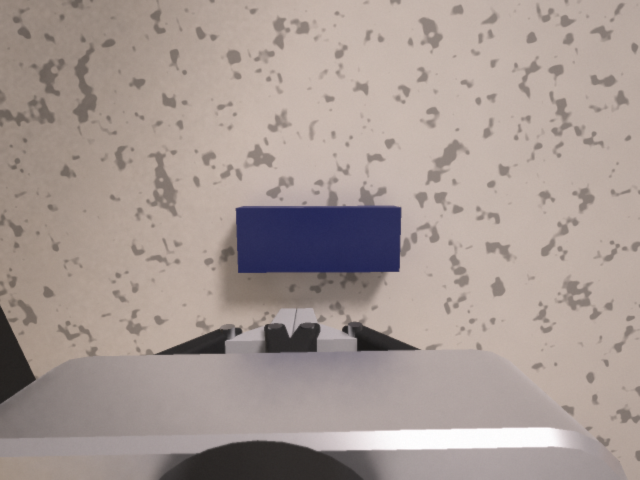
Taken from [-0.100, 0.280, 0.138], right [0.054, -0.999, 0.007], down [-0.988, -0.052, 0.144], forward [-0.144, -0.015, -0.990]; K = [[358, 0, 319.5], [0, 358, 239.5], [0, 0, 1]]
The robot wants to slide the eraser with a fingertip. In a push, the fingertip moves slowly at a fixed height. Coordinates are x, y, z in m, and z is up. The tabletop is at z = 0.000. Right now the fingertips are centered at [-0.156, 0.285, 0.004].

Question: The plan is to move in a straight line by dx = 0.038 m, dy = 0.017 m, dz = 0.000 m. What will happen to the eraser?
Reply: It slides, and turns clockwise by about 35° (seen from above).

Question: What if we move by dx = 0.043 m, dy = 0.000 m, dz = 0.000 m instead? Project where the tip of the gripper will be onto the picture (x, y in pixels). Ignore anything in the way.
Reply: [302, 221]

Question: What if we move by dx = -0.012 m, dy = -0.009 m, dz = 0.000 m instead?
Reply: [319, 360]

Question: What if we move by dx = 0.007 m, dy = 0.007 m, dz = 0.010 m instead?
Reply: [277, 322]
